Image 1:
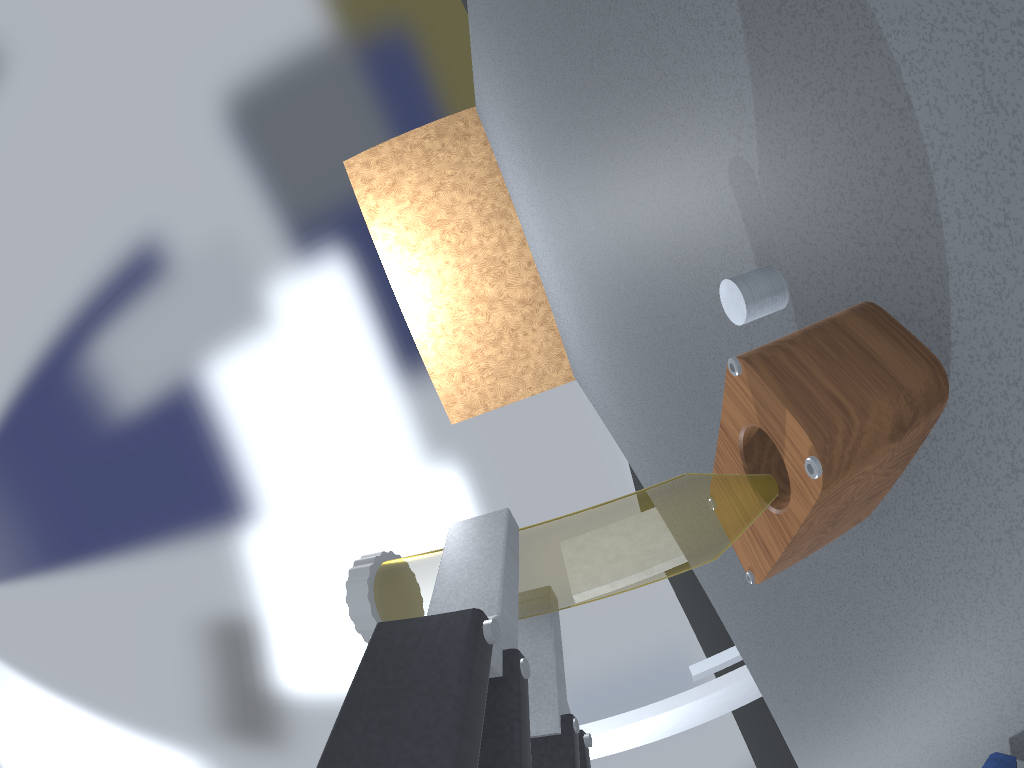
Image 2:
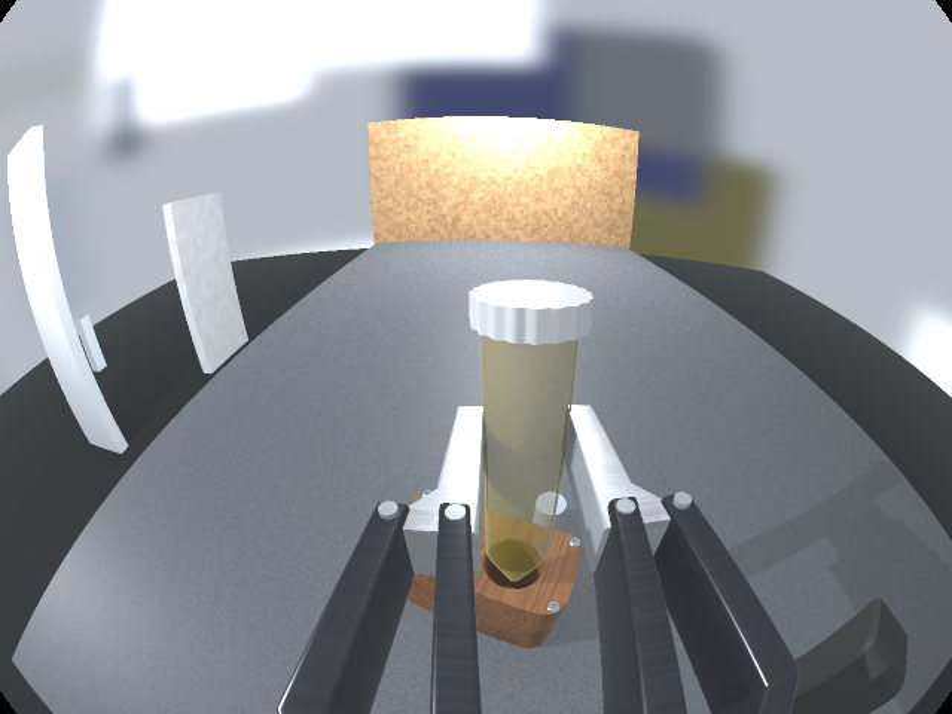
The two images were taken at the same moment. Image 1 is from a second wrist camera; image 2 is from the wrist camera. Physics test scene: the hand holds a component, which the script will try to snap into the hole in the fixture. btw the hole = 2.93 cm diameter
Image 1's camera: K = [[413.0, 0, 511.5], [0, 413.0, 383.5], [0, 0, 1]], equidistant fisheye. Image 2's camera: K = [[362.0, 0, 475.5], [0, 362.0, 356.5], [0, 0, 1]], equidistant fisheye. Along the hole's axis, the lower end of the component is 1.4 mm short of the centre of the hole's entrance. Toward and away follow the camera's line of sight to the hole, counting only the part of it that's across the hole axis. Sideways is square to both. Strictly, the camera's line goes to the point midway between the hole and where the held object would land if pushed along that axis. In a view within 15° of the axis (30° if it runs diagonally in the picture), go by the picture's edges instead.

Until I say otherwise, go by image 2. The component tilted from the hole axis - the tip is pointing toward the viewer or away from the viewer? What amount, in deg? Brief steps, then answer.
Tip at [514, 575]
50 mm back along its center line: [520, 509]
If it were straight, that would be at [524, 518]
The difference has a component of 8.1 px away from the viewer
At about 2.0 px/mm, that's 8.1 / 2.0 = 4.0 mm
Its back end leans asin(4.0 / 50) = 5° that way, so its tip points toward the viewer
So: toward, 5°

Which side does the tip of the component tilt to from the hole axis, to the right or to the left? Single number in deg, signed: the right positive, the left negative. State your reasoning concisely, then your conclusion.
Tip at [514, 575]
50 mm back along its center line: [520, 509]
If it were straight, that would be at [524, 518]
The difference has a component of 5.8 px to the left
At about 2.57 px/mm, that's 5.8 / 2.57 = 2.3 mm
Its back end leans asin(2.3 / 50) = 3° that way, so its tip points to the right
So: 3

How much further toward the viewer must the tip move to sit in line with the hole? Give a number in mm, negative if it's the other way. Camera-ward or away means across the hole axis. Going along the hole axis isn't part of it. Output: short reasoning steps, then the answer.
Image 2: tip at [514, 575], hole at [514, 563]
Image 1: tip at [773, 485], hole at [763, 469]
Let g be the gap along the axis, d the offset away from image 2's camera, and s the offset to the right in image 2
s ≈ 1.2 mm
In image 2 it looks -6.2 mm out along the axis: 0.49 g + 0.87 d - 0.01 s = -6.2
In image 1 it looks -1.0 mm out along the axis: 0.91 g + 0.24 d - 0.34 s = -1.0
Solving: g = 1.4 mm, d = -7.9 mm
So: -7.9
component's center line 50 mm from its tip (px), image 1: [621, 545]
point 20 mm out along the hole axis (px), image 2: [517, 543]
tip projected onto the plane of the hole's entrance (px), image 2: [514, 576]
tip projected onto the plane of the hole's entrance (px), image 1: [776, 483]

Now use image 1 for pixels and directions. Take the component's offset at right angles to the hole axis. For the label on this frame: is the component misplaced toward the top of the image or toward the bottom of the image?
Bottom

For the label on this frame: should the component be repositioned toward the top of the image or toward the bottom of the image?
Top
